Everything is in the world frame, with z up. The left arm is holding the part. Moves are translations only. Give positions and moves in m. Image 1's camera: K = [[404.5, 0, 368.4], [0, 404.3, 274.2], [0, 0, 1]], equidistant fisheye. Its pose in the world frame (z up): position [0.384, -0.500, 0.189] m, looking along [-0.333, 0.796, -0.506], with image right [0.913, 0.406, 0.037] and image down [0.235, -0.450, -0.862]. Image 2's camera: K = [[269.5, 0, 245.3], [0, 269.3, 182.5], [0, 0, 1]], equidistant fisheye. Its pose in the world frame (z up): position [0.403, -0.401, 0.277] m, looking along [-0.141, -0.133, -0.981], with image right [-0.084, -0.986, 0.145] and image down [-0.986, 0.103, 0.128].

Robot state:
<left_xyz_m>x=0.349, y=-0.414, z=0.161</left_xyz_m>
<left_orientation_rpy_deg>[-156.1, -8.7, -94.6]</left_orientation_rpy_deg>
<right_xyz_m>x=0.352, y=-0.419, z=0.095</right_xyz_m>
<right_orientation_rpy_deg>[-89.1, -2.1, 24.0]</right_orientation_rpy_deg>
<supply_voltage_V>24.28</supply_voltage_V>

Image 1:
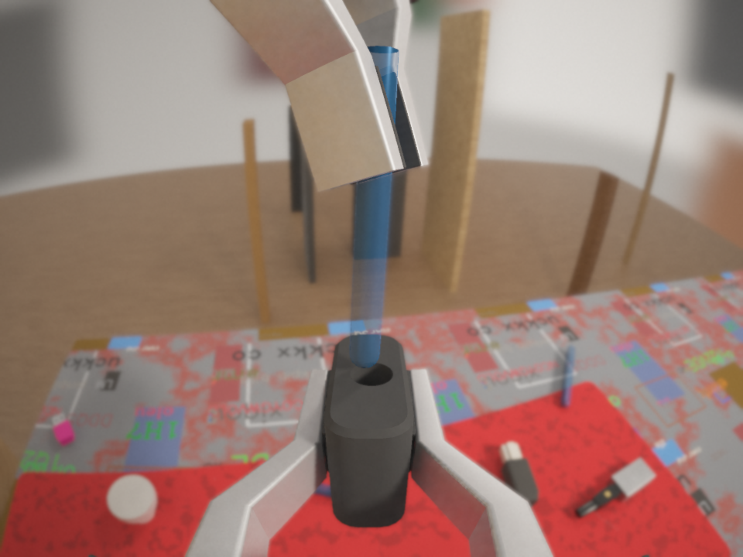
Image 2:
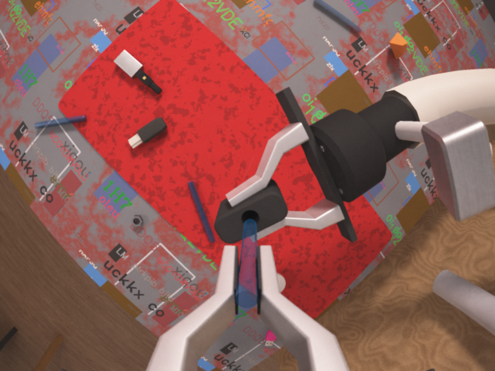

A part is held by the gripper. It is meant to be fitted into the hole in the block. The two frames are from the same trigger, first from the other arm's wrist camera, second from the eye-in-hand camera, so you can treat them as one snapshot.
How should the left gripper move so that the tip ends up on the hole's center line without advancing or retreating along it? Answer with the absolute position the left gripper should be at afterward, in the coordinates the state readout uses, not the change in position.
x=0.351, y=-0.414, z=0.161
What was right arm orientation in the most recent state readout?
[-89.1, -2.1, 24.0]
